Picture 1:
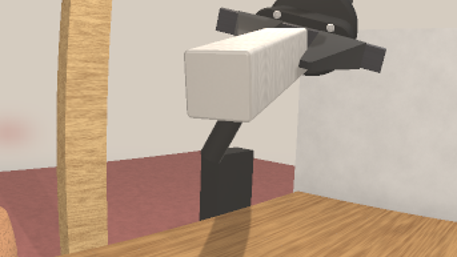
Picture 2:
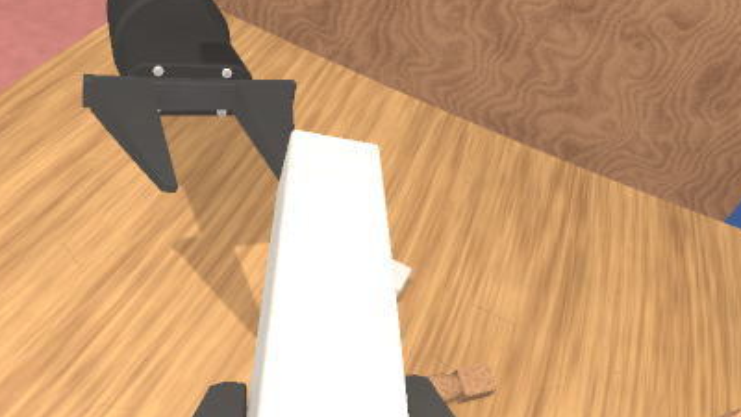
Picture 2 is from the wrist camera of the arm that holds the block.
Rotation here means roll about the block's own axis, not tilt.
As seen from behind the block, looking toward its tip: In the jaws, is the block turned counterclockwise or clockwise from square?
Clockwise
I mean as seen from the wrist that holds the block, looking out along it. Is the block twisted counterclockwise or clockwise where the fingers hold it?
Clockwise
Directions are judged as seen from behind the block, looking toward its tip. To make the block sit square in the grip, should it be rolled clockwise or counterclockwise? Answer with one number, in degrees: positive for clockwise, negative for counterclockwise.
-14
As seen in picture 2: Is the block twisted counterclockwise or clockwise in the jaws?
Clockwise
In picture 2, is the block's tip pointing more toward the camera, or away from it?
Away
